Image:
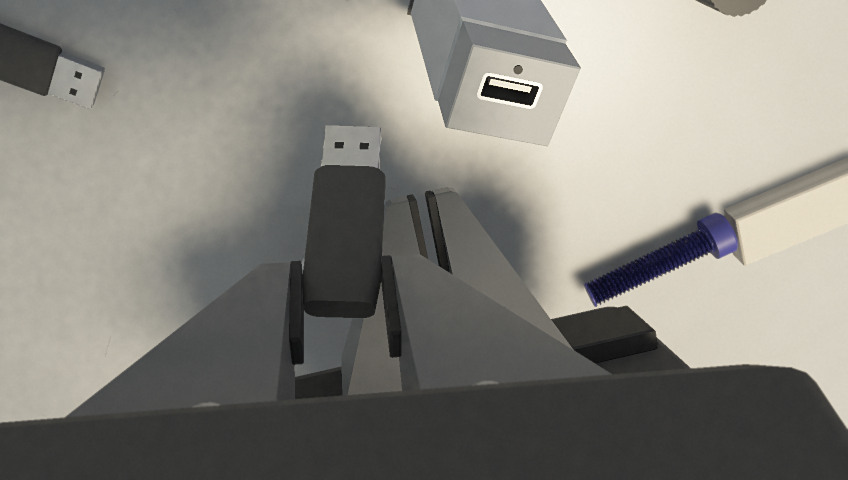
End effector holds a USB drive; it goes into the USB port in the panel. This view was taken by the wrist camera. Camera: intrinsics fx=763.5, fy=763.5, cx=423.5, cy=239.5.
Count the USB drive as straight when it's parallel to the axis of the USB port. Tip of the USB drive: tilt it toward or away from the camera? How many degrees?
Away, 17°

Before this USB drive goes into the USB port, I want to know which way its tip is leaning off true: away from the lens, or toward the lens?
Toward the lens

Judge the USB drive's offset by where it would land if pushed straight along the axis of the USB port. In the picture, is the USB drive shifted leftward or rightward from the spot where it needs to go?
It's shifted leftward.

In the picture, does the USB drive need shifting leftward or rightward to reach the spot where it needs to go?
It needs shifting rightward.

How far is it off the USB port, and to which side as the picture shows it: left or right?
35.2 mm to the left

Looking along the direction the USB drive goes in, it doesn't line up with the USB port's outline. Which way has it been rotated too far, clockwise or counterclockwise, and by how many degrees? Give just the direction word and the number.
counterclockwise 14

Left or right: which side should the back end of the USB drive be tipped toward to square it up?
Right

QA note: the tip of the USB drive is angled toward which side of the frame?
Right

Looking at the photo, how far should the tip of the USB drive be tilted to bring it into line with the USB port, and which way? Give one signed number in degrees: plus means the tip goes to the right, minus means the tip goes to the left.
-11°
